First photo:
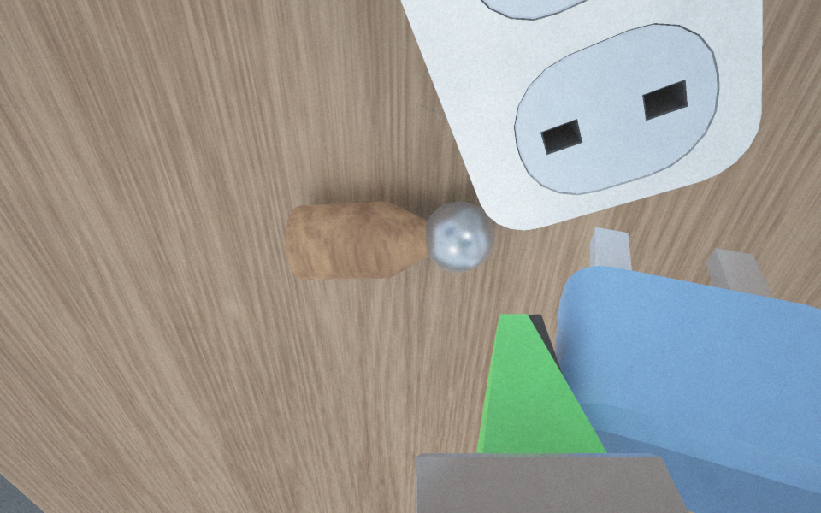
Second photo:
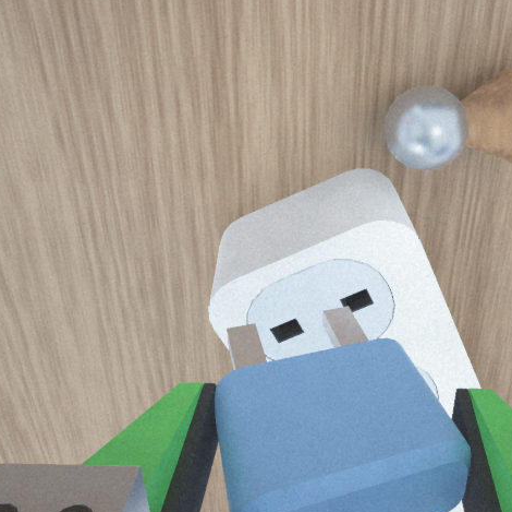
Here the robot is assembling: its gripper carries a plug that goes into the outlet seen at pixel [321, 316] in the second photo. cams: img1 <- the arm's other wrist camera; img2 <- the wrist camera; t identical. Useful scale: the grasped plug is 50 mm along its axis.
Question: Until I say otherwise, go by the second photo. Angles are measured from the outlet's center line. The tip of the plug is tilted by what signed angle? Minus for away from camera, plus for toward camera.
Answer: -2°

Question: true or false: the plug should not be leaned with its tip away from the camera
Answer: true

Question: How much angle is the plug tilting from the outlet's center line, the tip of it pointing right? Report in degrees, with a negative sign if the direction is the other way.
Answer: -12

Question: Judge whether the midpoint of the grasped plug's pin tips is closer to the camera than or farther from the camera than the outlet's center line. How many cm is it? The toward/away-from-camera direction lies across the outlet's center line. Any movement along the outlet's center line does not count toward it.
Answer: 1.84 cm closer

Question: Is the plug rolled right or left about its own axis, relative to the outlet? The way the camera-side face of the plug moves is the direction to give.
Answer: right

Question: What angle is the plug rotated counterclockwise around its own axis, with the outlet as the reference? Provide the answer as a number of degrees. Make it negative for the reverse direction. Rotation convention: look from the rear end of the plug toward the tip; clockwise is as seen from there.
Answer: -25

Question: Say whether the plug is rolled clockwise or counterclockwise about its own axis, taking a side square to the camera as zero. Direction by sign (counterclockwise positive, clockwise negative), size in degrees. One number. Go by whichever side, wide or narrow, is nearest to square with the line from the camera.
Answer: -17
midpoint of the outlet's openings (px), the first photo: (611, 119)
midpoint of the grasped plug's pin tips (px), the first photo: (666, 246)
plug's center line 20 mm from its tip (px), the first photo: (681, 315)
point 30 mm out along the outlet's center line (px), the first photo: (658, 175)
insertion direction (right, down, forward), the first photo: [0.13, -0.58, 0.80]
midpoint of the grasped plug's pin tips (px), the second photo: (289, 322)
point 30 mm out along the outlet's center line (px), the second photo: (331, 397)
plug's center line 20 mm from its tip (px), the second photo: (313, 381)
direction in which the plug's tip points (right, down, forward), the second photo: [-0.34, -0.38, 0.86]
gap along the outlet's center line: 2.39 cm
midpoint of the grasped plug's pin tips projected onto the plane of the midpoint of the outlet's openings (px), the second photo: (287, 265)
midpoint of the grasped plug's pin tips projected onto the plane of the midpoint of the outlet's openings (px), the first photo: (630, 193)
